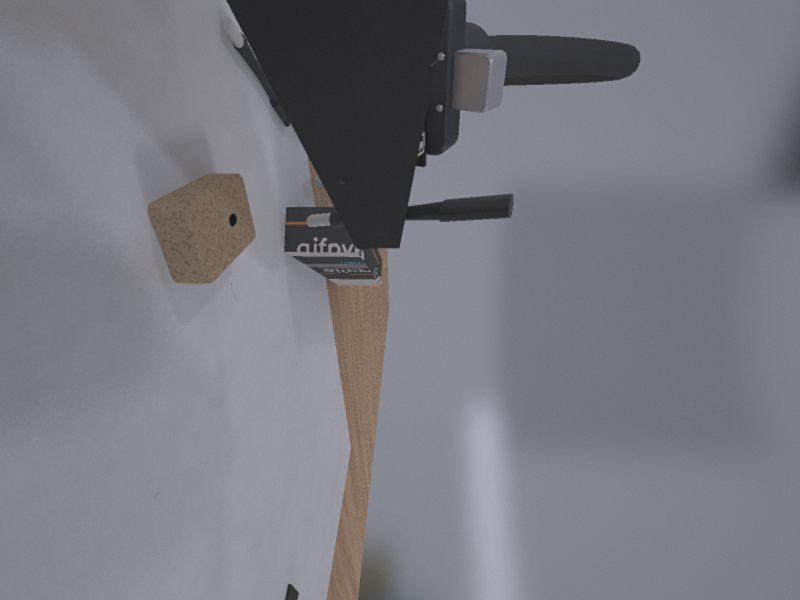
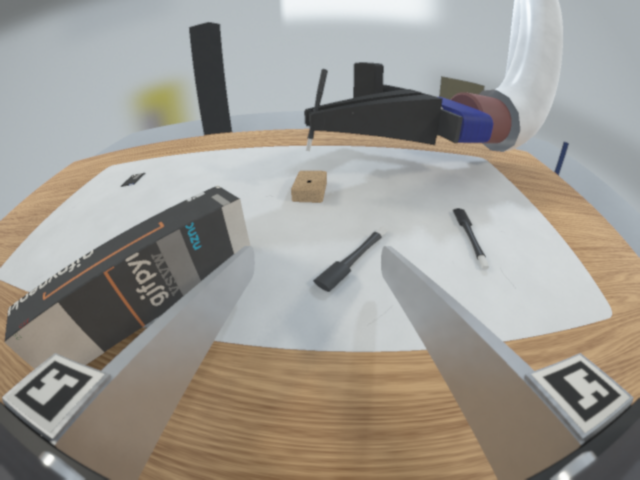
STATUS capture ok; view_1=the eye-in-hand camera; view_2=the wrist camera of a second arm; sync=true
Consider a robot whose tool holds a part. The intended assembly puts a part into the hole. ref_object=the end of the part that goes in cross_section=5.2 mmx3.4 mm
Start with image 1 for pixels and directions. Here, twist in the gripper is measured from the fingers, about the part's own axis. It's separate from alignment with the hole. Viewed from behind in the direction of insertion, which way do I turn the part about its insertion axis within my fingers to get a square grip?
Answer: Anticlockwise
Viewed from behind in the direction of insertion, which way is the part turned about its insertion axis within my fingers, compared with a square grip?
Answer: Clockwise
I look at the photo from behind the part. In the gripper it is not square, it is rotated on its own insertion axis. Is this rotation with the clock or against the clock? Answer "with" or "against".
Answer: with
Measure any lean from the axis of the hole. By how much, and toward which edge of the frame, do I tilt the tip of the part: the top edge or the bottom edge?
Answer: 4° toward the top edge
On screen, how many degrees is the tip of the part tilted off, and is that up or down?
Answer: 4°, down
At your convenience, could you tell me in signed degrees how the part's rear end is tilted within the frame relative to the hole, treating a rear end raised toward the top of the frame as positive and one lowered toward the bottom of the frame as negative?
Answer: +4°
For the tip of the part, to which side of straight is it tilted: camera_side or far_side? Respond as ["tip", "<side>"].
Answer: ["tip", "far_side"]
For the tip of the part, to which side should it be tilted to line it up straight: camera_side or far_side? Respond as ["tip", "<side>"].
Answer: ["tip", "camera_side"]
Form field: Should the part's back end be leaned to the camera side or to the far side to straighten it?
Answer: The back end should be leaned 20° to the far side.
